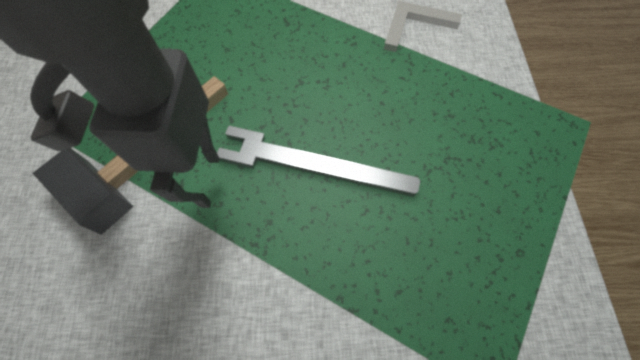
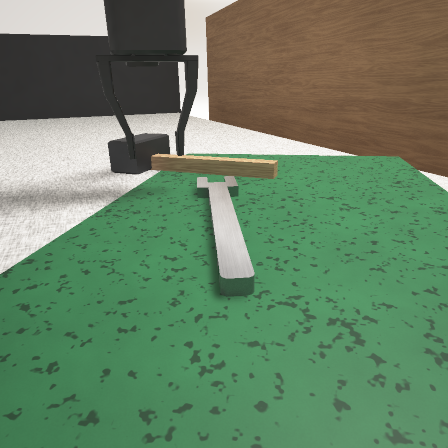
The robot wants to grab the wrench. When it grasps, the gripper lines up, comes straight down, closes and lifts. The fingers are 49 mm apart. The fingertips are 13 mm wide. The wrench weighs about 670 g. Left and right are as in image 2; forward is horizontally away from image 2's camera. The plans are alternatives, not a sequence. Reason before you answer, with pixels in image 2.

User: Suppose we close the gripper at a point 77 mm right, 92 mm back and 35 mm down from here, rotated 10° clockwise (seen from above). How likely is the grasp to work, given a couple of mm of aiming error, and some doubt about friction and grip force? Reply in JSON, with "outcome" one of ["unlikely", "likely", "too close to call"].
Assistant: Open fingertips: (196, 208) and (245, 206)
Their height above the table: 10 mm
Way in: clear.
The fingers overlap it by 3 mm from their tips.
Width at the pads: 21 mm
Once gripped, the pads press on it head-on.
Weight: about 670 g
Center of mass: (222, 211), 1 mm horizontally from the middle of where it's gripped
The pads can hold that.
Answer: {"outcome": "likely"}

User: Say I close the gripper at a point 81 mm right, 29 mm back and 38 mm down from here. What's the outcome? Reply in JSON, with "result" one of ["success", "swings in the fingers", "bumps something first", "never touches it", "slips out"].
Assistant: Open fingertips: (204, 194) and (244, 190)
Their height above the table: 7 mm
Way in: clear.
The fingers overlap it by 5 mm from their tips.
Width at the pads: 38 mm
Once gripped, the pads press on it about 10° from head-on.
Weight: about 670 g
Center of mass: (222, 211), 65 mm horizontally from the middle of where it's gripped
That's more twist than the pads can resist.
Answer: {"result": "swings in the fingers"}
